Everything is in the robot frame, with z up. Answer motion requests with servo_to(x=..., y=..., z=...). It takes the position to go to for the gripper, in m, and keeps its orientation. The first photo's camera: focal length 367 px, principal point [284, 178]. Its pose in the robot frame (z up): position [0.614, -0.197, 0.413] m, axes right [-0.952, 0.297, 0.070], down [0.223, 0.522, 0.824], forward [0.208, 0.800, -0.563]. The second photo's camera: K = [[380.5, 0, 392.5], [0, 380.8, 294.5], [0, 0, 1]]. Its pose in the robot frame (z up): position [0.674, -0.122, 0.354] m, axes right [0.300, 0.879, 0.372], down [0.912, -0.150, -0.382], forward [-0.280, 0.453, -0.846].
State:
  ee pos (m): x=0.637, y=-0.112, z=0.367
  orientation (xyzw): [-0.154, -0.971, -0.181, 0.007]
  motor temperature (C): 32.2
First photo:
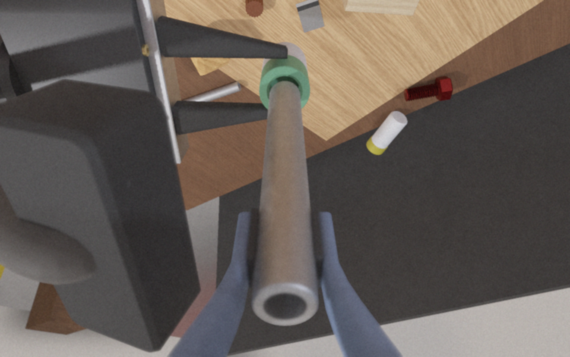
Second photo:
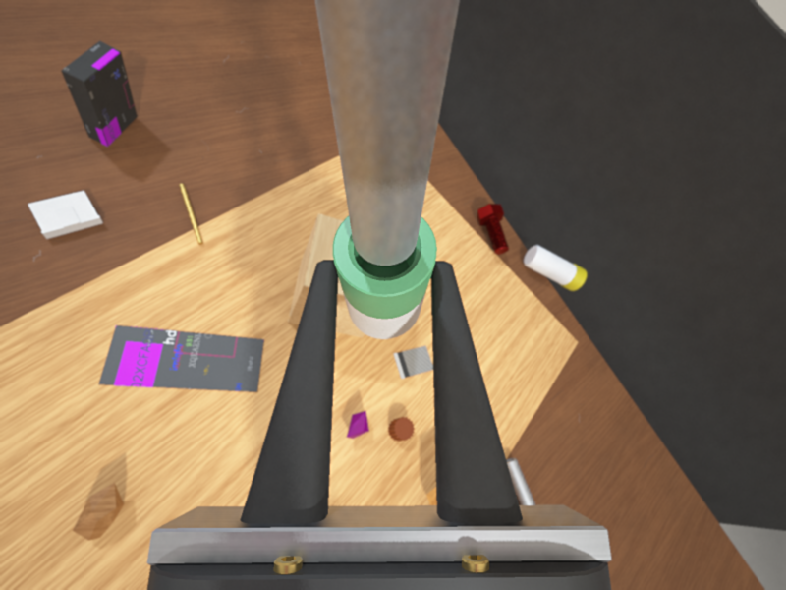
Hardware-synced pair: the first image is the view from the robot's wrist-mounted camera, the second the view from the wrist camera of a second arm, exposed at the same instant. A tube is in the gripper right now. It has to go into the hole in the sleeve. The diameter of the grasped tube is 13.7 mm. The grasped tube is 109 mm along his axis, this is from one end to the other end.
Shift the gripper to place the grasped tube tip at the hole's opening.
servo_to(x=0.637, y=-0.110, z=0.363)
